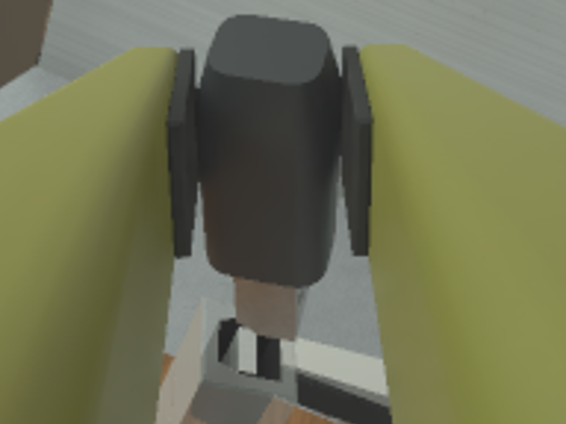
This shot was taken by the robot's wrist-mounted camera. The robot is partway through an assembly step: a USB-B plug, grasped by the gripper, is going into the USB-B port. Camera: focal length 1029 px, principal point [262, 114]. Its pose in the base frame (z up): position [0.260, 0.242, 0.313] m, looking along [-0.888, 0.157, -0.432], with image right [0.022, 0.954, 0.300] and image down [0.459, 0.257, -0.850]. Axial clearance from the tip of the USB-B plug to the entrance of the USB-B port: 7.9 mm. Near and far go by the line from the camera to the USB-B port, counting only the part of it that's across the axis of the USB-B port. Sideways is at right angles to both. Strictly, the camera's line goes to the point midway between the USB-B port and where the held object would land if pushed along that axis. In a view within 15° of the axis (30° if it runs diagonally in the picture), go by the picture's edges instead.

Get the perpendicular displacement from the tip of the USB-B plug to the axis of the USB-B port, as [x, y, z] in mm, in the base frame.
[-0.2, -0.2, 0.0]

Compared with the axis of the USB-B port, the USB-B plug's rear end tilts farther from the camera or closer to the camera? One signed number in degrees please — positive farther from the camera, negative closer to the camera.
-11

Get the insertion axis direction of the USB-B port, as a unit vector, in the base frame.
[-0.23, -0.02, -0.97]

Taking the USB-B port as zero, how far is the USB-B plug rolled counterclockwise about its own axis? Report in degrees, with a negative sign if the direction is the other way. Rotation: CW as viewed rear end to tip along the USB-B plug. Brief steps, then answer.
Across its tip, its midline runs from [241, 302] to [302, 314]
Matched to the USB-B port, that would run from [240, 309] to [303, 308]
So it's rolled about 14° clockwise
Final answer: -14

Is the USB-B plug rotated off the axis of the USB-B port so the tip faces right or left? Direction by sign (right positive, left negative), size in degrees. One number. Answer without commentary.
16

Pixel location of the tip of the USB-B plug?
[272, 308]

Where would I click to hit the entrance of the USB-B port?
[249, 346]

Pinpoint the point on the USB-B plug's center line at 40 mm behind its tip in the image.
[268, 51]

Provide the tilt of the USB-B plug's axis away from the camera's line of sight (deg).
34°

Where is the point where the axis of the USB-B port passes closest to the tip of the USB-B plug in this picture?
[270, 307]

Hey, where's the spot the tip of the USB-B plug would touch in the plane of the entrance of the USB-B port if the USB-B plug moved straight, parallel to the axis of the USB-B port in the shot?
[251, 347]

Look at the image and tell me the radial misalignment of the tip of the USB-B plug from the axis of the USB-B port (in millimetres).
0.2 mm
